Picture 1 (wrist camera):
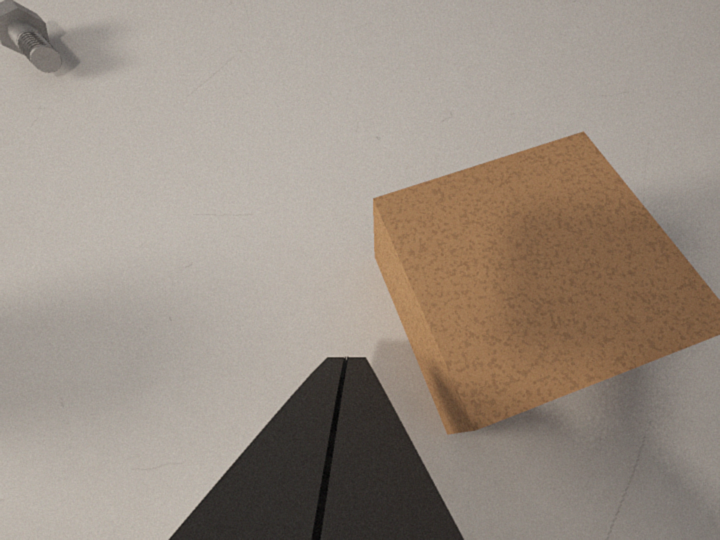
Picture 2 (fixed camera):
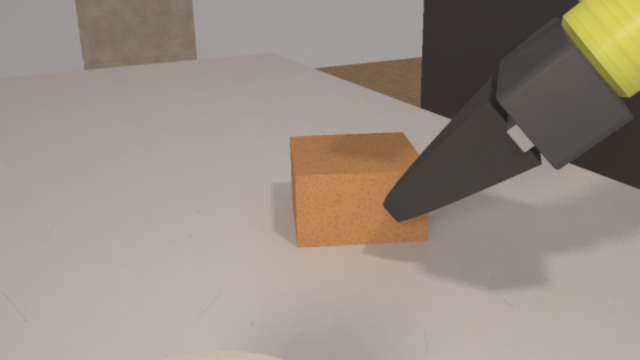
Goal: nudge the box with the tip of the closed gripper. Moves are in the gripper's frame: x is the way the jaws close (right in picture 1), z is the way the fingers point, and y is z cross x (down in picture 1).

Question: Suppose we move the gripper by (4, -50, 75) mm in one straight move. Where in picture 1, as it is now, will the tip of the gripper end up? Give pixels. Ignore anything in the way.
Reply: (363, 174)

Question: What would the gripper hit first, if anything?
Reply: The box
